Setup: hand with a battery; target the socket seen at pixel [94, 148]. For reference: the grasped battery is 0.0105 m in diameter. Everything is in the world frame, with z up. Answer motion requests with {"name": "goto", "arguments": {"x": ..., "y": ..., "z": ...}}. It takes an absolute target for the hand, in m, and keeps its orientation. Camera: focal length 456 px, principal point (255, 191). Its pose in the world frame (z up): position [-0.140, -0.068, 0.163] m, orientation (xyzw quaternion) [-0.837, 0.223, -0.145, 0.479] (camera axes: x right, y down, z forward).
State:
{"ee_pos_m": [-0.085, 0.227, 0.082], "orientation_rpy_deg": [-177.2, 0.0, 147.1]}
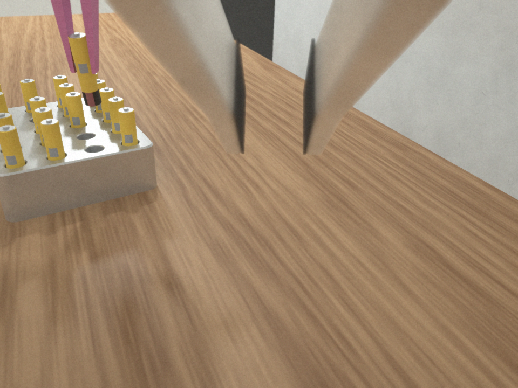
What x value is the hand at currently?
-0.085 m
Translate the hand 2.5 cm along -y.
{"name": "goto", "arguments": {"x": -0.085, "y": 0.202, "z": 0.082}}
